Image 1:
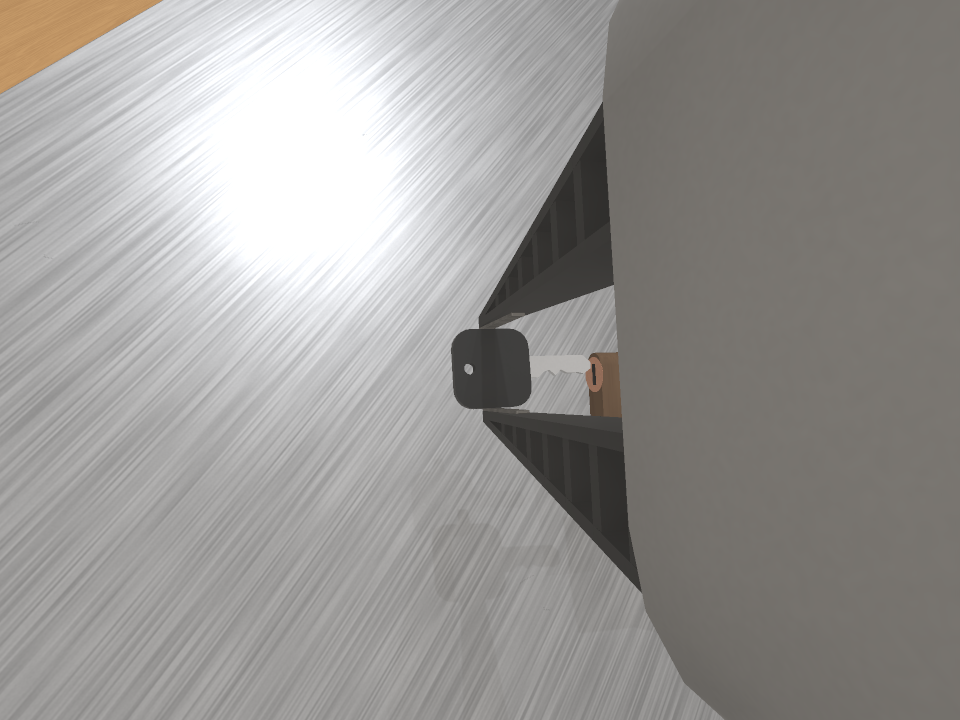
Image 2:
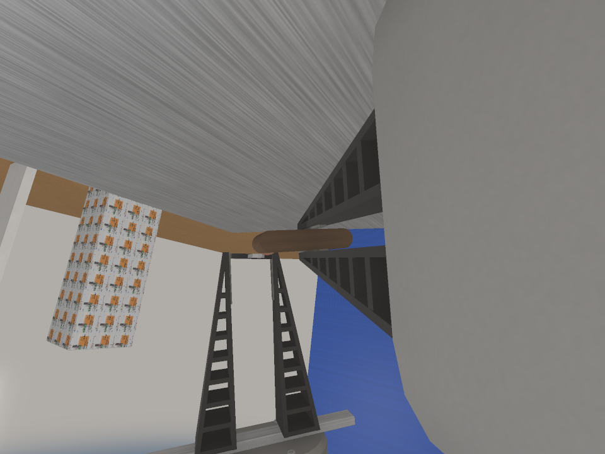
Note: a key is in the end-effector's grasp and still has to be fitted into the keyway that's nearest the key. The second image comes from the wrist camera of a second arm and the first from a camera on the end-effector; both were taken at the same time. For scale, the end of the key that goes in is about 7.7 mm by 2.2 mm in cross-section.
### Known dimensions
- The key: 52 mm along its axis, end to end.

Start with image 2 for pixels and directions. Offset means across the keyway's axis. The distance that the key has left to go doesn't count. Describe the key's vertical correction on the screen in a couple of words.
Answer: Move it up
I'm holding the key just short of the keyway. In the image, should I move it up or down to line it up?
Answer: up
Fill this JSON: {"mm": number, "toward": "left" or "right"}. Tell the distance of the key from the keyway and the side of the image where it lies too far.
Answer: {"mm": 2.9, "toward": "left"}
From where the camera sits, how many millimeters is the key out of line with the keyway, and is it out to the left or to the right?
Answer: 2.9 mm, to the left
